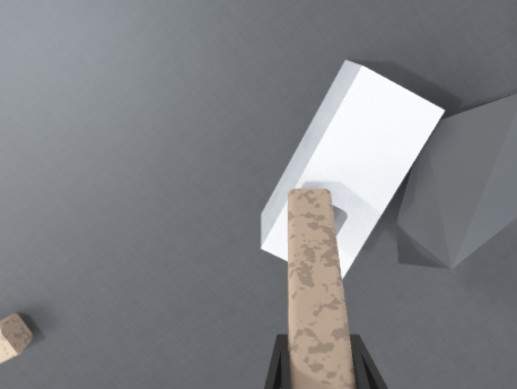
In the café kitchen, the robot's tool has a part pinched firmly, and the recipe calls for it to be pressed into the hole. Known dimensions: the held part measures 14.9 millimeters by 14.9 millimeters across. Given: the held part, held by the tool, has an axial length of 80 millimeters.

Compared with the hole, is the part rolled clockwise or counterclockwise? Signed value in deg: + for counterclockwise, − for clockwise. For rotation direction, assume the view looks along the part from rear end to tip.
28
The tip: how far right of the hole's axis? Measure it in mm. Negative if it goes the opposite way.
-3
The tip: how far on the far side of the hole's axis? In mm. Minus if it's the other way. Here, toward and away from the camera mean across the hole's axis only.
-11
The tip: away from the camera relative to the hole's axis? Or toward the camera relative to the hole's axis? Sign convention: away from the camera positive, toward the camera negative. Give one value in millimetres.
-11
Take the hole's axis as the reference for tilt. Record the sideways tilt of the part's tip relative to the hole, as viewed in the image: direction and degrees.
Right, 7°
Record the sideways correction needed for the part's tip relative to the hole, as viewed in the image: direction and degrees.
Left, 7°
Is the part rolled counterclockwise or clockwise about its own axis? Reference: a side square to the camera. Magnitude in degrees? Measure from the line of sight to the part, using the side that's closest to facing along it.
Clockwise, 5 degrees
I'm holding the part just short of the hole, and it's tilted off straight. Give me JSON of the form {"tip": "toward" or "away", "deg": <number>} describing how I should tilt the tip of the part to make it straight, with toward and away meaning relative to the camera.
{"tip": "away", "deg": 18}
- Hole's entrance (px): [322, 221]
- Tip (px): [308, 205]
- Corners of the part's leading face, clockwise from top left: [287, 188], [331, 188], [328, 222], [287, 221]
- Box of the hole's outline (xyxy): [294, 195, 350, 247]
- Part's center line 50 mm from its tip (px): [316, 323]
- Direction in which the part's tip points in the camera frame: [0.02, -0.55, 0.84]
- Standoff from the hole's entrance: 9 mm
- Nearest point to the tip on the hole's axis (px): [324, 230]
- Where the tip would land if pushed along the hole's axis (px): [306, 197]
